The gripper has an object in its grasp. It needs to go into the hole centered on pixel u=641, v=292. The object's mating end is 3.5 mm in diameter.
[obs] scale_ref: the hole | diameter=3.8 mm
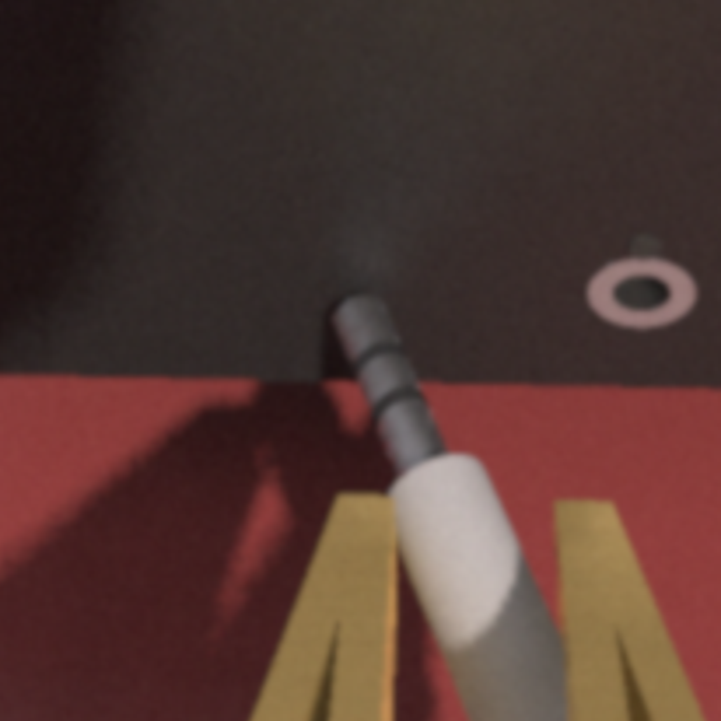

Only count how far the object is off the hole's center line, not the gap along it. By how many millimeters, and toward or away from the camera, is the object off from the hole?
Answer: 0.9 mm away from the camera.

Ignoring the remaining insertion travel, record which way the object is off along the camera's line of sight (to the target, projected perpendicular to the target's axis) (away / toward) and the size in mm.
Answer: Away, 0.9 mm

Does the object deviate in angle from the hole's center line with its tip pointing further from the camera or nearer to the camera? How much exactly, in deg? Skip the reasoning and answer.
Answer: further, 1°

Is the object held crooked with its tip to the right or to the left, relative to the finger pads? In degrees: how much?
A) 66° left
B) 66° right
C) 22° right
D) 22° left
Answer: D

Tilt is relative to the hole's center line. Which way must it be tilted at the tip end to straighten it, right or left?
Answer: right

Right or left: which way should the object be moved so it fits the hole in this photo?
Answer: right

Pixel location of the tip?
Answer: (355, 308)

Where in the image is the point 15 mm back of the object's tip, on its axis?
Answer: (441, 507)

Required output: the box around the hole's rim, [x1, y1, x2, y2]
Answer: [611, 274, 671, 311]

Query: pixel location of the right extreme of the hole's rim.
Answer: (671, 293)

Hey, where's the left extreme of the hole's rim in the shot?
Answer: (611, 292)

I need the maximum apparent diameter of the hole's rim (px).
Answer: 60 px

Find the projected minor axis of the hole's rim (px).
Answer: 37 px

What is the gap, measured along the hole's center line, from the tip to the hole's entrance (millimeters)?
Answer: 0.6 mm

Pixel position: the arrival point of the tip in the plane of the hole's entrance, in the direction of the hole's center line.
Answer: (356, 300)

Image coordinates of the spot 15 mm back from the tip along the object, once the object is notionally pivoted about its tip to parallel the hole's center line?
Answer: (348, 525)
